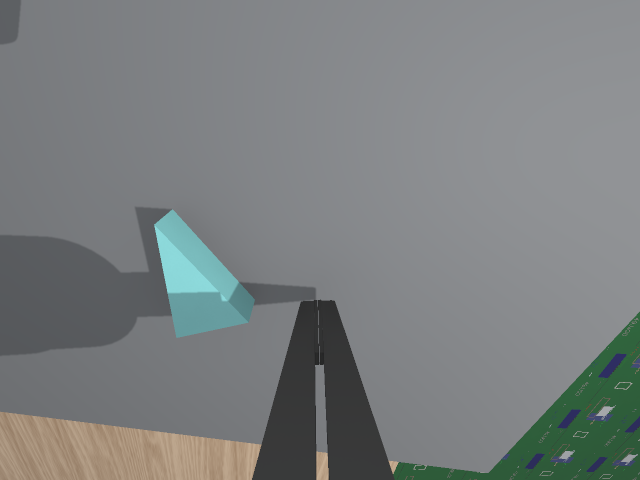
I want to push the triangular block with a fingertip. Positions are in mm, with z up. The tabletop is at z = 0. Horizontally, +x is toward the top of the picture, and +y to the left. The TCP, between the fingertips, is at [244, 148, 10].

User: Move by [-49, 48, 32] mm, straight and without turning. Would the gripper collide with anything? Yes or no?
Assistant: No
